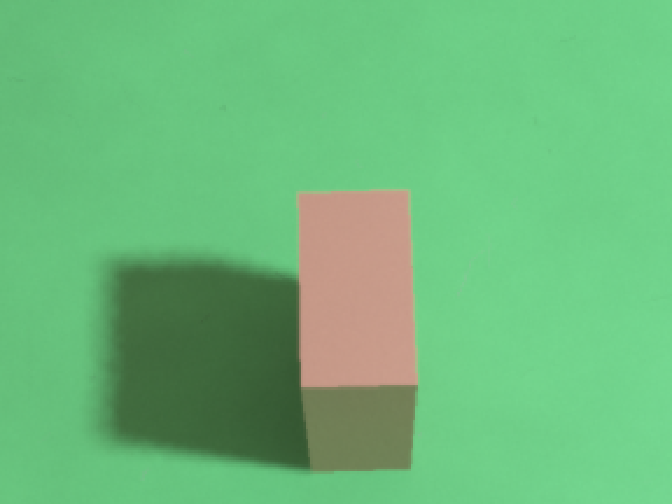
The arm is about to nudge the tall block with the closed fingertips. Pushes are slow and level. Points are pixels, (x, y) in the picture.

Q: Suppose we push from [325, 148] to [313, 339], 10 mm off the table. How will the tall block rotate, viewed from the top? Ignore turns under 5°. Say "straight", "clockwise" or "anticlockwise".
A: anticlockwise
